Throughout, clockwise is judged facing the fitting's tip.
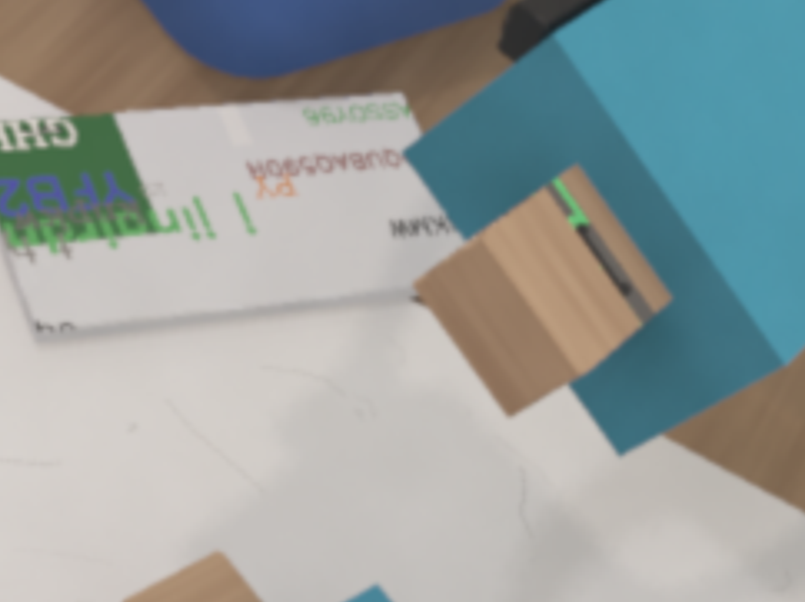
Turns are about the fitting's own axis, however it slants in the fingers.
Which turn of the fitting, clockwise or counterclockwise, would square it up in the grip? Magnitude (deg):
counterclockwise, 22 deg
